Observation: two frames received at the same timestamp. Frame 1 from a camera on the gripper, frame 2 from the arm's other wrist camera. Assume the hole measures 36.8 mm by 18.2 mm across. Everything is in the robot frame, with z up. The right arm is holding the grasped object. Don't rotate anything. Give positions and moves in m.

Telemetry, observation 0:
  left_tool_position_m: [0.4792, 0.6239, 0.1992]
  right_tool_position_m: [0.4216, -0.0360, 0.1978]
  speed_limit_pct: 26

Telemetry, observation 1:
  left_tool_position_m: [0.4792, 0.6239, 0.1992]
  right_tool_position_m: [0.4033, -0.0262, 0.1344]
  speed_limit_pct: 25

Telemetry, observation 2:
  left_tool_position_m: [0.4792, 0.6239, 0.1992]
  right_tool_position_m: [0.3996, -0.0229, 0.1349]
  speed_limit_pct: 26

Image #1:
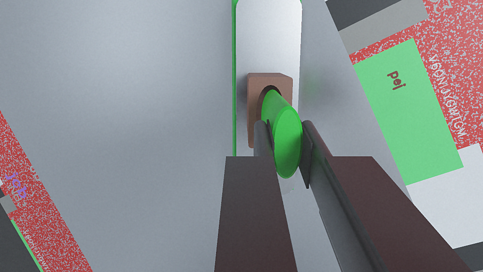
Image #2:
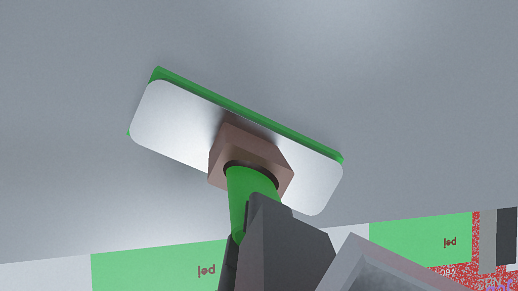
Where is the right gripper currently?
[0.3996, -0.0229, 0.1349]
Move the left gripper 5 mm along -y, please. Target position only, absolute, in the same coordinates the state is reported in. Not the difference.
[0.4792, 0.6189, 0.1992]
